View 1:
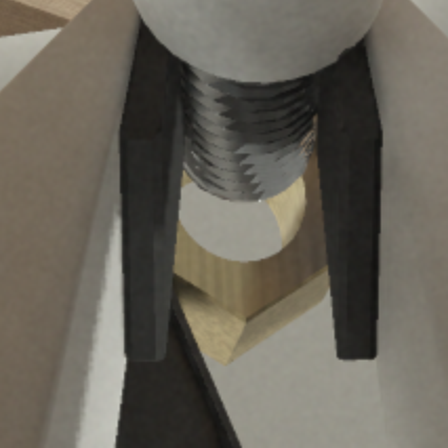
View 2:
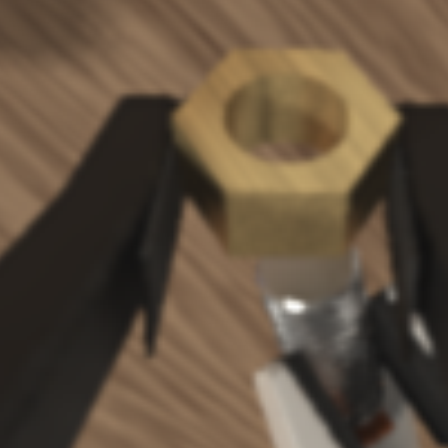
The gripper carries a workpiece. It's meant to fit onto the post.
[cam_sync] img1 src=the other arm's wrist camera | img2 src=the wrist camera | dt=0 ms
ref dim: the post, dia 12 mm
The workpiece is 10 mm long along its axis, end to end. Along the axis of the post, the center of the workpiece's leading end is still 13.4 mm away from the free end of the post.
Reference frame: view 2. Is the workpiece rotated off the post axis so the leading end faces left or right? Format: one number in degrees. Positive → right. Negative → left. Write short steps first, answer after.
Leading end at (285, 185)
10 mm back along its center line: (286, 118)
If it were straight, that would be at (267, 119)
The difference has a component of 19.2 px right
At about 10.26 px/mm, that's 19.2 / 10.26 = 1.9 mm
Its tail end leans asin(1.9 / 10) = 11° that way, so its leading end points left
=> -11
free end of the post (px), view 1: (244, 132)
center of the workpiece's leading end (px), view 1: (239, 190)
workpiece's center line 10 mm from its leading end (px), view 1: (220, 238)
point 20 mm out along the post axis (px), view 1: (237, 216)
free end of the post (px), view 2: (306, 264)
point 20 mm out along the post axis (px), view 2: (273, 143)
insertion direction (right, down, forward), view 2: [0.16, 0.68, 0.72]
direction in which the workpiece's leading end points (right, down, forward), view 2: [-0.03, 0.69, 0.72]
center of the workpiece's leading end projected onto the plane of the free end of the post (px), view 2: (306, 263)
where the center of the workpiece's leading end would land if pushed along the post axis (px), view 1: (243, 131)
